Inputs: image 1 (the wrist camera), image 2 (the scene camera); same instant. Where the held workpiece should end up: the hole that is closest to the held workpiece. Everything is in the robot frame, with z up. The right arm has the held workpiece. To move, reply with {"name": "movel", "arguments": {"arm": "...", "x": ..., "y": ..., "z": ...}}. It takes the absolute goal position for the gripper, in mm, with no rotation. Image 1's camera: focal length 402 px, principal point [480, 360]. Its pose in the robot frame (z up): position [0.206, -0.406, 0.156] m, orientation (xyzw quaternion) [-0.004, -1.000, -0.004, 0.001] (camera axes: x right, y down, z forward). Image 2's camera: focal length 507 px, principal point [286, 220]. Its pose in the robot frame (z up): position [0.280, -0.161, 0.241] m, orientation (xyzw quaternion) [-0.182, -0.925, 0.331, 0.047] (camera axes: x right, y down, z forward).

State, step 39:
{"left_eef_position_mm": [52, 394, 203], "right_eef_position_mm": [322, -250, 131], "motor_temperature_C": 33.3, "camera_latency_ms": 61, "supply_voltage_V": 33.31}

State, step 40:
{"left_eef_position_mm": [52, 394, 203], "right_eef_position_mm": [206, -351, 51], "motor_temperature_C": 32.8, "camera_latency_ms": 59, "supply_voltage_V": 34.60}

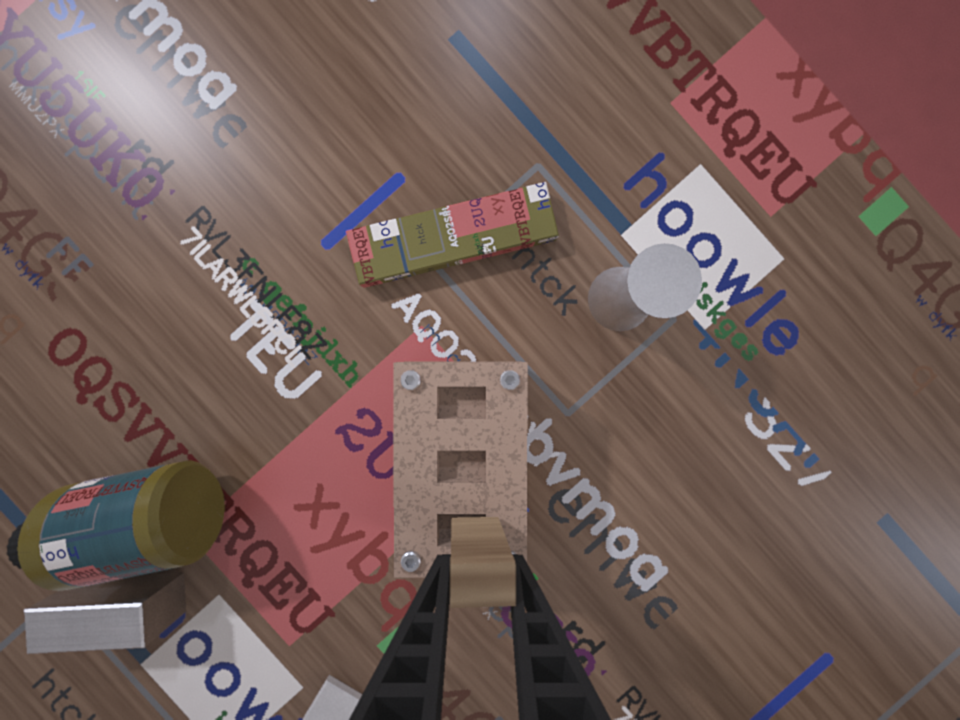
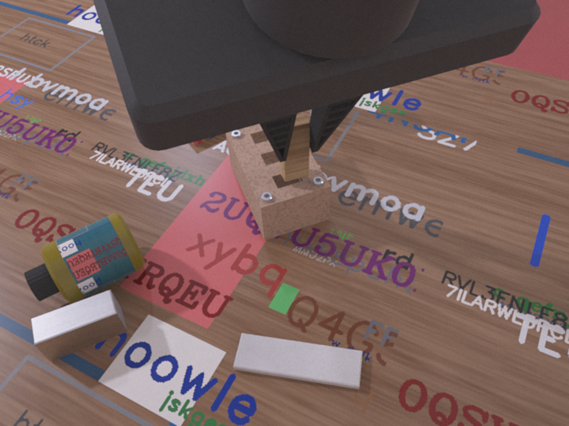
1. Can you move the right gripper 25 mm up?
{"name": "movel", "arguments": {"arm": "right", "x": 206, "y": -351, "z": 76}}

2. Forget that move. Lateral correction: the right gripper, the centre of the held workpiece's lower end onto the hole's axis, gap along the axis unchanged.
{"name": "movel", "arguments": {"arm": "right", "x": 210, "y": -351, "z": 51}}
